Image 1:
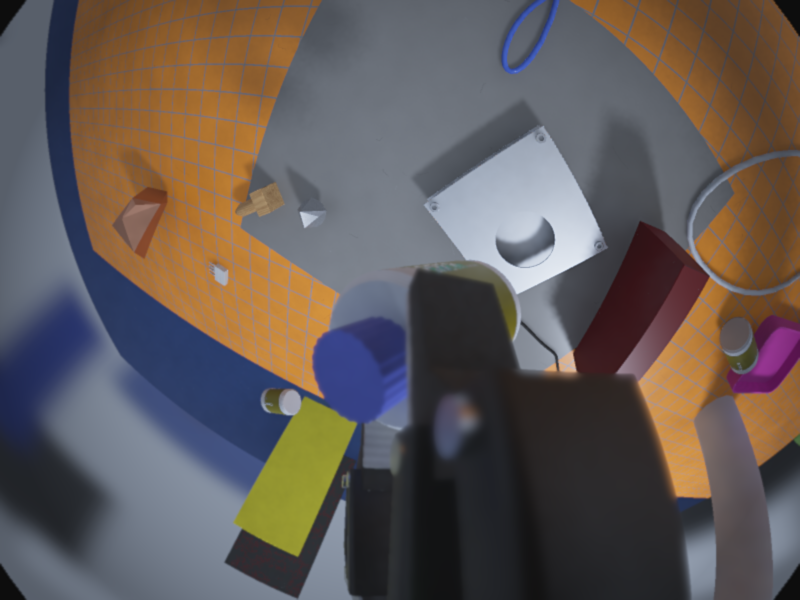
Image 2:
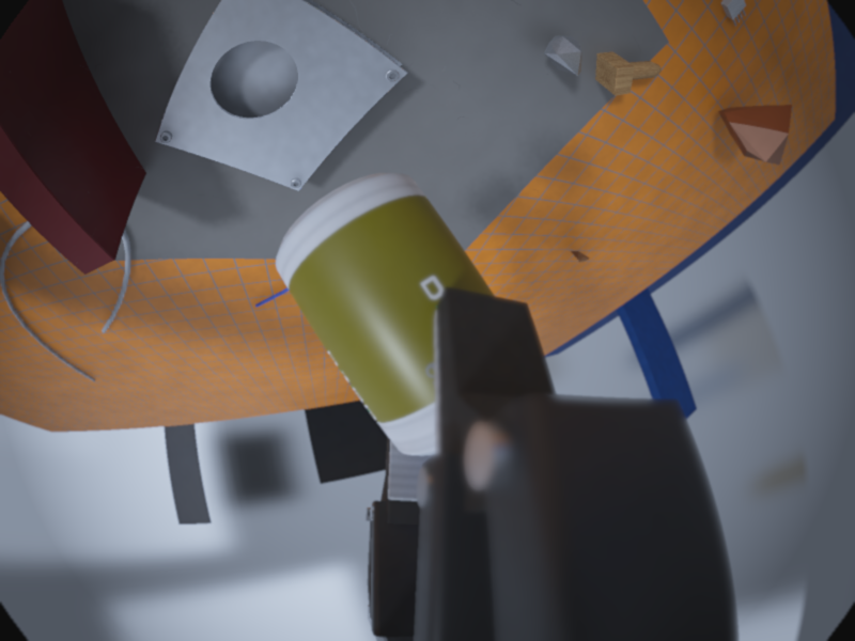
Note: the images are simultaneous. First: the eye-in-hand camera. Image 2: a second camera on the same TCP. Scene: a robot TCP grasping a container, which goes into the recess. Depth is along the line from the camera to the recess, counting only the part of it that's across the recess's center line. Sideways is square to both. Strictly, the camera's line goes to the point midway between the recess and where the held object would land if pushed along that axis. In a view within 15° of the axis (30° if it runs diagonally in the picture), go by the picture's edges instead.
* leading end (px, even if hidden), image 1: (470, 311)
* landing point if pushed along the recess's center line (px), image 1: (480, 222)
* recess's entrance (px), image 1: (525, 240)
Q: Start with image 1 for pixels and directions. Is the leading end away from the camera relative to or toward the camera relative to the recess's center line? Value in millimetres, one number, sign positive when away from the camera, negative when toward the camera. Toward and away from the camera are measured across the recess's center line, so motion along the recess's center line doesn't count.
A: -15.3
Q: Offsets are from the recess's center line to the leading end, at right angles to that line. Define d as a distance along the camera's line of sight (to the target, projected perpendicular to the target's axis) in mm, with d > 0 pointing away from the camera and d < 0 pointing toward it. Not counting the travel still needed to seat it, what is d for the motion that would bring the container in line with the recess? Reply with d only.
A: 15.3
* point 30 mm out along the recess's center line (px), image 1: (530, 262)
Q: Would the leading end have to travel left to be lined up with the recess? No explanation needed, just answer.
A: no
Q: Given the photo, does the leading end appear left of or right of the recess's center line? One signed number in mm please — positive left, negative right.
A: 28.0
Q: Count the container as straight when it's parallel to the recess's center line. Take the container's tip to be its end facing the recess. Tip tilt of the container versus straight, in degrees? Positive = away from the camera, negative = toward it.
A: +26°
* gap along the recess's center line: 94.7 mm
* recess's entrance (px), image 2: (253, 81)
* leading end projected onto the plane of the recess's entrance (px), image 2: (324, 75)
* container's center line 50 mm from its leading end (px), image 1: (391, 354)
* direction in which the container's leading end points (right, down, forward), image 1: [0.56, -0.16, 0.81]
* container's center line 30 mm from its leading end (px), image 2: (413, 326)
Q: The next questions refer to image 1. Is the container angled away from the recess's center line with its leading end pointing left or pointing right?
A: right
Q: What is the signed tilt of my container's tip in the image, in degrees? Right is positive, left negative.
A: 14°
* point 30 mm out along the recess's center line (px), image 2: (243, 110)
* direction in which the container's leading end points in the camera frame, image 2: [-0.56, -0.83, -0.04]
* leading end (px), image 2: (343, 221)
